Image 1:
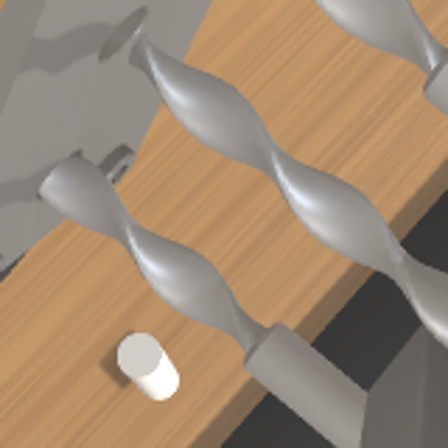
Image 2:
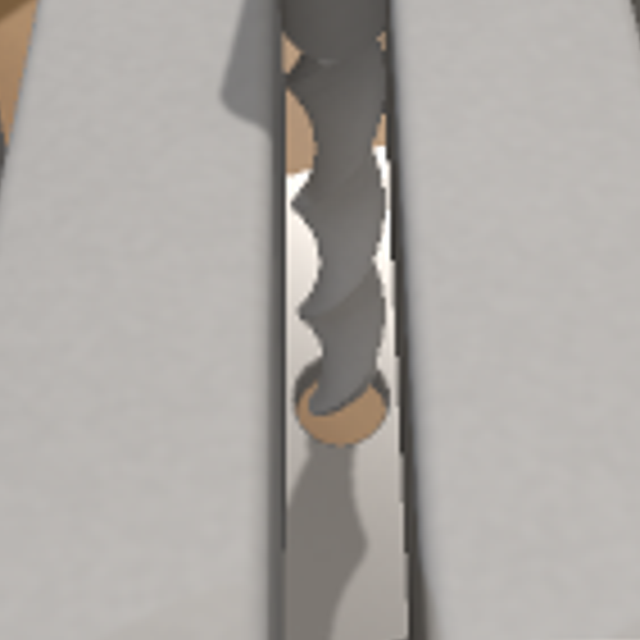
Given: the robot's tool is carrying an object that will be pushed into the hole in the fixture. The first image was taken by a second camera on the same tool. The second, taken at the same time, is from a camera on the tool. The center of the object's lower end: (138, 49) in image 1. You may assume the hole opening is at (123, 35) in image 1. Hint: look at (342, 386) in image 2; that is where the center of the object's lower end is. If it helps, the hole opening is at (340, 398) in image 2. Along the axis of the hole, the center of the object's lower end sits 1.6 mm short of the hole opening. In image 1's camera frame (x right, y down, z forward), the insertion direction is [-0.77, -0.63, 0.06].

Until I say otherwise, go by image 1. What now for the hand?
It's lined up and straight, so slide it straight in.
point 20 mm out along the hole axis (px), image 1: (327, 204)
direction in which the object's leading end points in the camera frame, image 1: [-0.77, -0.63, 0.06]
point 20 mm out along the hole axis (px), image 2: (337, 233)
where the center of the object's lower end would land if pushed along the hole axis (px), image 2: (343, 398)
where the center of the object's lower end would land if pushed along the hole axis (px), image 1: (123, 36)
